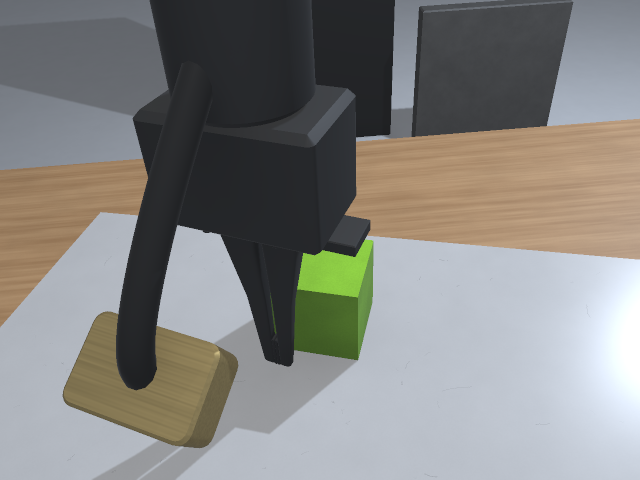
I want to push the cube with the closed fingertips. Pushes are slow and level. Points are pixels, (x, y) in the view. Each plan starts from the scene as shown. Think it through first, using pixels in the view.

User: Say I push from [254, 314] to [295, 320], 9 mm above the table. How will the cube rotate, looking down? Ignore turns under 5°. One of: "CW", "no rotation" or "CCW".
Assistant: Center of mass: [324, 294]
Looking along the push, its line passes 10 mm right of the center of mass.
Pushing on the right turns it counterclockwise.
Answer: CCW

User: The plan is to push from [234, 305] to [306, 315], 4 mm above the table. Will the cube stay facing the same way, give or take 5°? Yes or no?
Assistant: Center of mass: [324, 294]
The line of the push goes through the center of mass.
That leaves almost no lever to turn it.
Answer: Yes
